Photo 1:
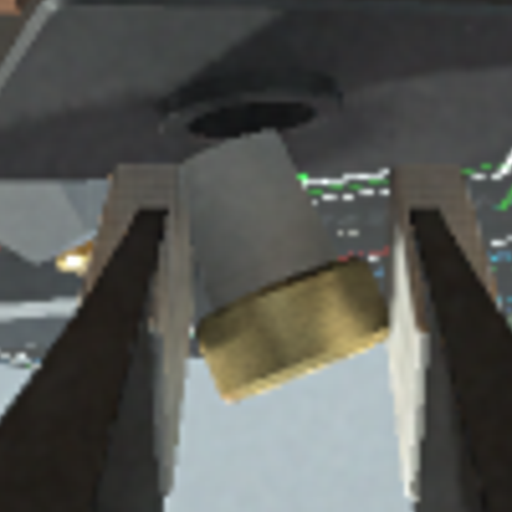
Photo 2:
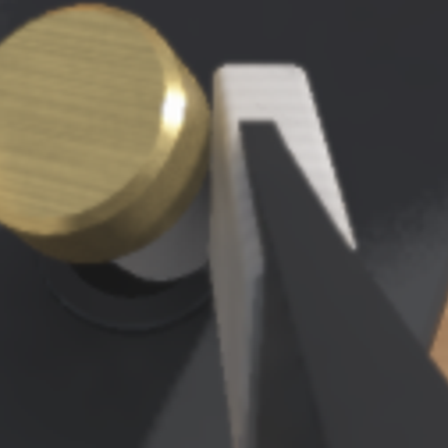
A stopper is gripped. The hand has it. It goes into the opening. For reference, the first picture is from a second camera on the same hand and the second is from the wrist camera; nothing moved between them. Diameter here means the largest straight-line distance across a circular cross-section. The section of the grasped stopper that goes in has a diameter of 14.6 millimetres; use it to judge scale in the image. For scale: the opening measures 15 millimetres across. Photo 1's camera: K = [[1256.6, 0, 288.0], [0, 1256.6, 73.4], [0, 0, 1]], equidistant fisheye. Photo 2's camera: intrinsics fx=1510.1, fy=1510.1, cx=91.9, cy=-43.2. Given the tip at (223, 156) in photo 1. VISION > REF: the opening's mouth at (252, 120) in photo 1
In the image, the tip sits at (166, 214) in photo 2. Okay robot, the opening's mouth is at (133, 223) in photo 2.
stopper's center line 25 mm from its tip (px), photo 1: (309, 365)
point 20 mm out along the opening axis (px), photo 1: (274, 297)
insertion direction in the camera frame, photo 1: [-0.13, -0.95, 0.28]
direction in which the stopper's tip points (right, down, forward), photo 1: [-0.38, -0.89, 0.24]
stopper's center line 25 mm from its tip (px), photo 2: (64, 113)
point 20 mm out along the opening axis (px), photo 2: (110, 147)
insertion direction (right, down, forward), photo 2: [0.13, 0.49, 0.86]
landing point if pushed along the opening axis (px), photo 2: (169, 227)
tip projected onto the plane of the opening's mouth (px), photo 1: (220, 123)

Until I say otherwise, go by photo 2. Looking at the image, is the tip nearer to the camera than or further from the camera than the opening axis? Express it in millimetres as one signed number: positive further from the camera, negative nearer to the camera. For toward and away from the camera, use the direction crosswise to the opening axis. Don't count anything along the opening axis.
-1

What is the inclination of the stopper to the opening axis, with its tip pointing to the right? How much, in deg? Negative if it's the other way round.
+14

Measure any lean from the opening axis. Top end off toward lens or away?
away

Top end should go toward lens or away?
toward

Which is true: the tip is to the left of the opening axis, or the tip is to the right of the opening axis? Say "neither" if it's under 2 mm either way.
right

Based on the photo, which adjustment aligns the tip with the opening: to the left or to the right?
left

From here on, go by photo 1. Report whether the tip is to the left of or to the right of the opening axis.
left
